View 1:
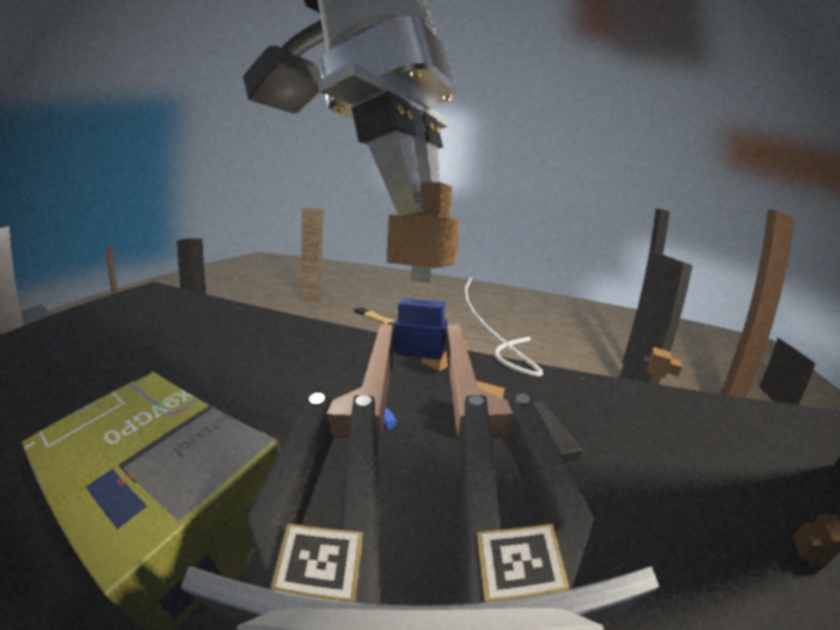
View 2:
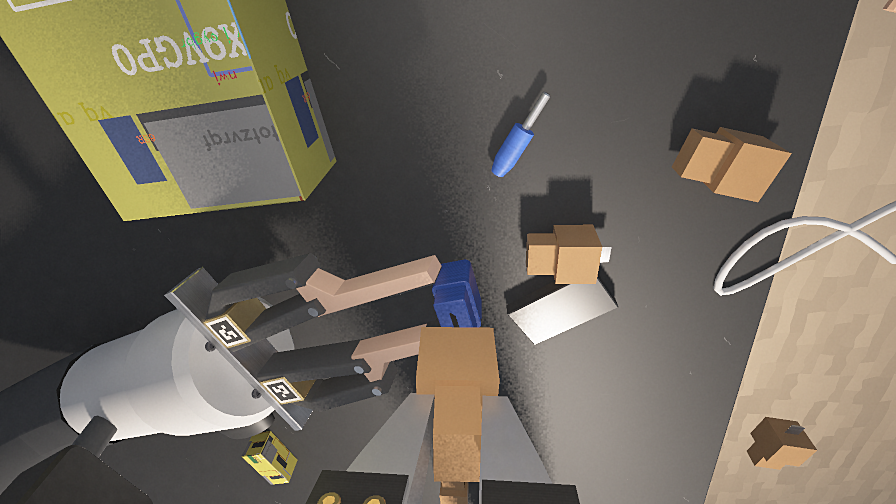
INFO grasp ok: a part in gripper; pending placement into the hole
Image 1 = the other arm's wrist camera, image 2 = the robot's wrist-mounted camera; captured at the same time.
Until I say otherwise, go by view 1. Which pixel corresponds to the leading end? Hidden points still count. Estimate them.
(421, 281)

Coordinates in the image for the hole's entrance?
(422, 302)

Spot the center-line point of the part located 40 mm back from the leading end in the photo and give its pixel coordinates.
(426, 191)

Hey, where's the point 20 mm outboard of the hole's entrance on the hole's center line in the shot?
(424, 257)

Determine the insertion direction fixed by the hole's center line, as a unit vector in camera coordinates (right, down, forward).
[-0.04, 0.95, 0.30]

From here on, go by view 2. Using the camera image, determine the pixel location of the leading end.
(456, 338)

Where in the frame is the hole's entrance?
(455, 323)

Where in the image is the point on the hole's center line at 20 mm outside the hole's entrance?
(451, 366)

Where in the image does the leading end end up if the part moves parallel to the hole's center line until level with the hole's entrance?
(458, 320)

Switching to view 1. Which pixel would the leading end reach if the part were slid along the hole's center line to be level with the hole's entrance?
(420, 301)

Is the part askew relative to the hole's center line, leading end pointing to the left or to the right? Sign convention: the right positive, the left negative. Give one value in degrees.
-1

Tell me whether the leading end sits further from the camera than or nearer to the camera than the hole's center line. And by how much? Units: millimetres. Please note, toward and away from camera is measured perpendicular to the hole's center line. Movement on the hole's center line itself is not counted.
further, 1.4 mm

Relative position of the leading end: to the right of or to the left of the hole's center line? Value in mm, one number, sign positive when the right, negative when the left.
-0.9

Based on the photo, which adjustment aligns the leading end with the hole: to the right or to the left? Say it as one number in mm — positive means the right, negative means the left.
0.9

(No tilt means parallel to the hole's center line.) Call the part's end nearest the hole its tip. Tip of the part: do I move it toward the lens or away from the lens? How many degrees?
Away from the lens, 3°

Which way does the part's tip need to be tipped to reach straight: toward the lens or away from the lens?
Away from the lens, by 3°.

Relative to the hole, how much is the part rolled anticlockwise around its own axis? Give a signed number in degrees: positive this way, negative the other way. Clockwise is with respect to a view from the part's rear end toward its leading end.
-15
